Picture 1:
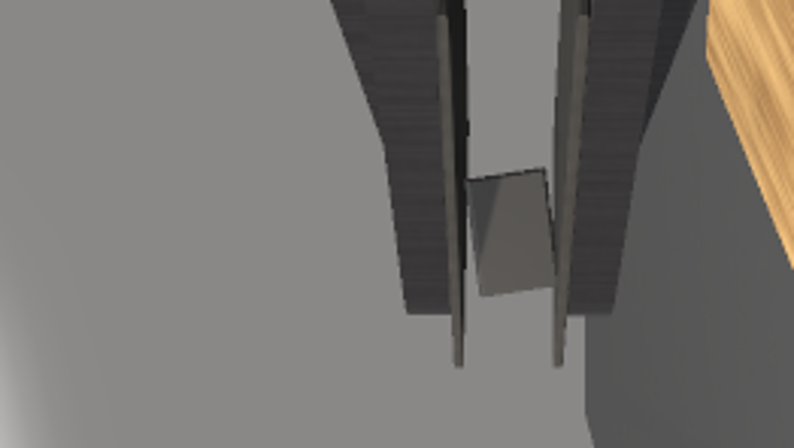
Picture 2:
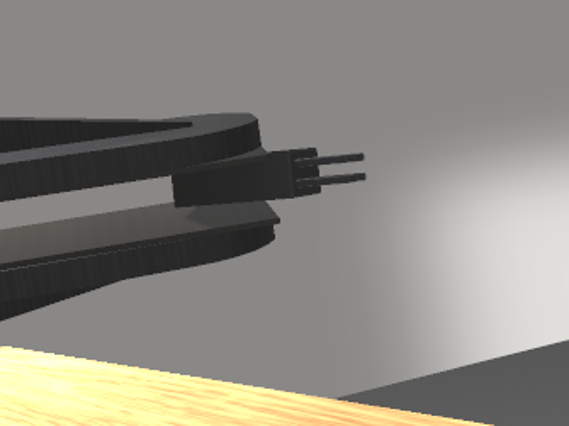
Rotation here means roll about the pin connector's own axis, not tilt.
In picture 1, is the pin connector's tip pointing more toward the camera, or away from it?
away
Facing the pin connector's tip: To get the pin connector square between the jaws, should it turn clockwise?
no
